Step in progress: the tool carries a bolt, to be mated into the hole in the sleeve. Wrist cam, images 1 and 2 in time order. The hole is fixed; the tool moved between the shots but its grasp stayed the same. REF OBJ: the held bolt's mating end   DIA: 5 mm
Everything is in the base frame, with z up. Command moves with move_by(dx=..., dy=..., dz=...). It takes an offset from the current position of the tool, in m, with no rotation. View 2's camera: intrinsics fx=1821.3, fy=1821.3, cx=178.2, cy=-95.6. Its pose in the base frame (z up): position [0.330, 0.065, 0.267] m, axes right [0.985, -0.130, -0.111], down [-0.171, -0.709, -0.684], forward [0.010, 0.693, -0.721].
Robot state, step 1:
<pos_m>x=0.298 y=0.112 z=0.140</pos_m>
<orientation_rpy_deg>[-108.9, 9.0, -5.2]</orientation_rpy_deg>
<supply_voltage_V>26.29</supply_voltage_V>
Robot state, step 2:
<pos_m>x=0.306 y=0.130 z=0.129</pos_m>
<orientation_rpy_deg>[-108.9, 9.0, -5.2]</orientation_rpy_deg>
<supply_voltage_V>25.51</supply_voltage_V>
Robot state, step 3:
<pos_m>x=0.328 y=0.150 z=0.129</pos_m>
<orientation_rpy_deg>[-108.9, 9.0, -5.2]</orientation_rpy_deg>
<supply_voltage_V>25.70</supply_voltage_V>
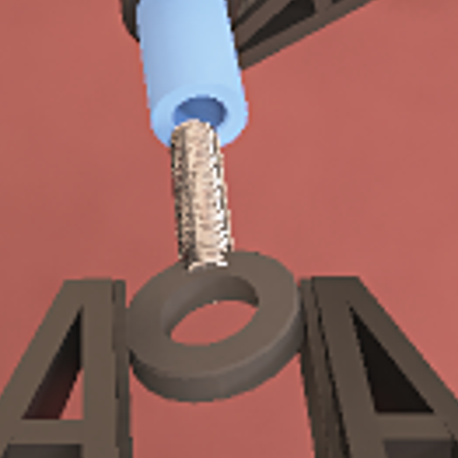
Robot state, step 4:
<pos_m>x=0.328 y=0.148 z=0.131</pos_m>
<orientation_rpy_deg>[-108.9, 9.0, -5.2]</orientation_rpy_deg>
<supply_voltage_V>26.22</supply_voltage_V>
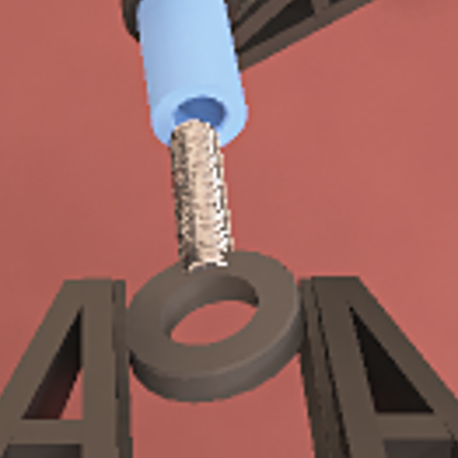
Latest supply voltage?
26.22 V
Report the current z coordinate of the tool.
0.131 m
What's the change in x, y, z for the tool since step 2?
x=0.022 y=0.018 z=0.002
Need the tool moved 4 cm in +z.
move_by(dx=0.000, dy=0.000, dz=0.040)
